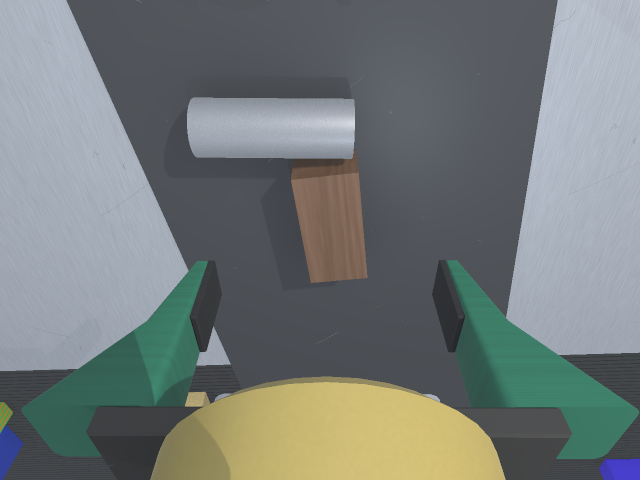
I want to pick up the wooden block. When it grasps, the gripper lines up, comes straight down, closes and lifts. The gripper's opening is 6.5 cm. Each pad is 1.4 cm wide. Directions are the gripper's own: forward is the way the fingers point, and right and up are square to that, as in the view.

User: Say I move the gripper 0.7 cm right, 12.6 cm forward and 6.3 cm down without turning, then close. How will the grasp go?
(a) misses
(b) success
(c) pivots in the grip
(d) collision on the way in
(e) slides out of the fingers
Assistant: b
